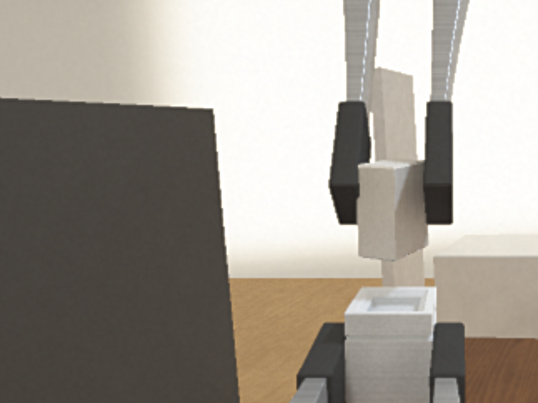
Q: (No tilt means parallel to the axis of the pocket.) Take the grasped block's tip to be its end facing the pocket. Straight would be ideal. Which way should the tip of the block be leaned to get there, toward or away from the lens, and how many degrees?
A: Toward the lens, 4°

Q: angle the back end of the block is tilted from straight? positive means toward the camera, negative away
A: +4°

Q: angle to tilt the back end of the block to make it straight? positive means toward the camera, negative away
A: -4°

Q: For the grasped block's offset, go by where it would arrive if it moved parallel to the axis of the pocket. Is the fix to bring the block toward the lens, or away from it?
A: Toward the lens, 16.3 mm.

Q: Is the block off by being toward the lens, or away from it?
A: Away from the lens, 16.3 mm.
